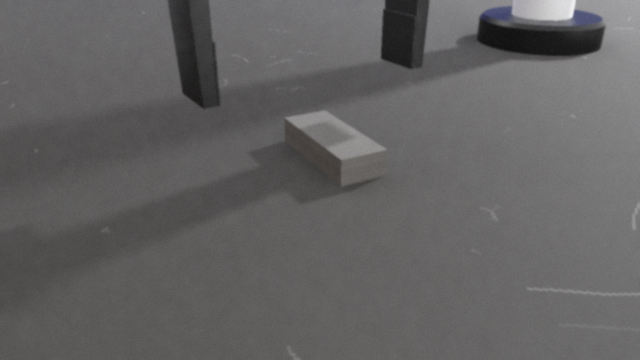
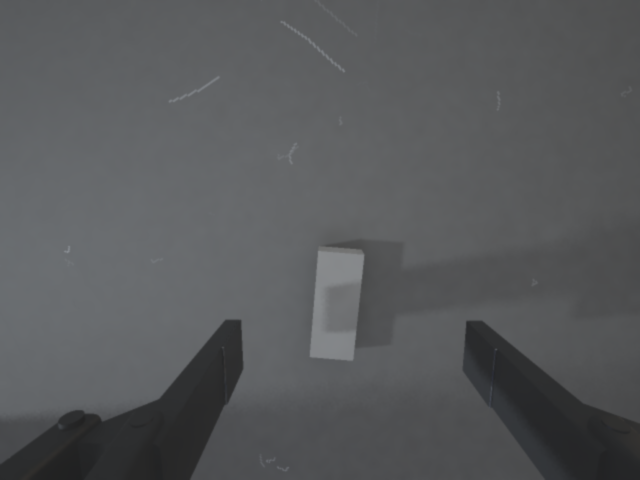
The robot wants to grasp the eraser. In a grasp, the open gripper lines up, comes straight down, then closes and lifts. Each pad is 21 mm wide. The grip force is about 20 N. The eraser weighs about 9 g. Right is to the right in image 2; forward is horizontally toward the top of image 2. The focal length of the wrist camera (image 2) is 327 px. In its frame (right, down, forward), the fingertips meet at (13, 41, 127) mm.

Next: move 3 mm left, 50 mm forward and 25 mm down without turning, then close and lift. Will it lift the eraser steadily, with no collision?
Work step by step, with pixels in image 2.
Open fingertips: (244, 210) and (441, 209)
Their height above the table: 8 mm
Way in: clear.
Between the pads: nothing. They close 7 mm to the side of it.
Answer: No

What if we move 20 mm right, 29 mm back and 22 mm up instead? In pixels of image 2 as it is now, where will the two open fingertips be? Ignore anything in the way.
(286, 454) and (543, 458)

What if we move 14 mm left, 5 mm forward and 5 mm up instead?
(202, 338) and (433, 339)

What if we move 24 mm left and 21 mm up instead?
(154, 375) and (418, 377)
